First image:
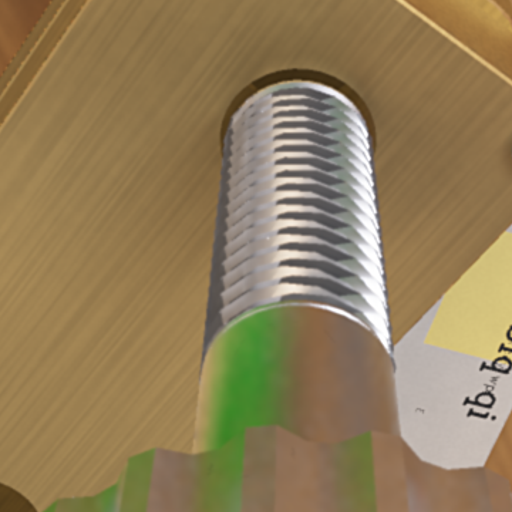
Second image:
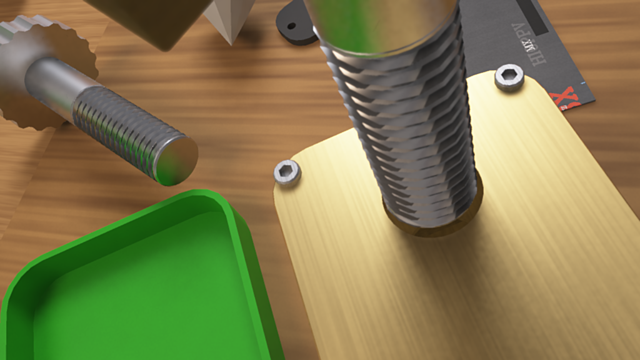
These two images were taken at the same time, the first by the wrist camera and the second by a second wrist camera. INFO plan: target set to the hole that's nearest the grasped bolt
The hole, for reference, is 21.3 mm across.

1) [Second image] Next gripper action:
It's lined up and straight, so push it straight in.
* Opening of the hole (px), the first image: [298, 141]
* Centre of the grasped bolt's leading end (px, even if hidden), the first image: [298, 144]
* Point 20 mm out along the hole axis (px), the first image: [297, 214]
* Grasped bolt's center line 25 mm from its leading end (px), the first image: [298, 240]
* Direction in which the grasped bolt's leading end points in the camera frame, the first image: [0.00, -0.53, 0.85]
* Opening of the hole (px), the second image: [431, 191]
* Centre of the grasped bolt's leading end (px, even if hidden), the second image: [429, 187]
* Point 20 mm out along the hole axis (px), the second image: [418, 140]
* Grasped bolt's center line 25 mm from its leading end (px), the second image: [412, 118]
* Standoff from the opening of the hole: 1.6 mm
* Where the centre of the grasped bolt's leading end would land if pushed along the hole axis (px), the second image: [430, 190]
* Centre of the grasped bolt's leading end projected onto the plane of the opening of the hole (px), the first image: [298, 139]
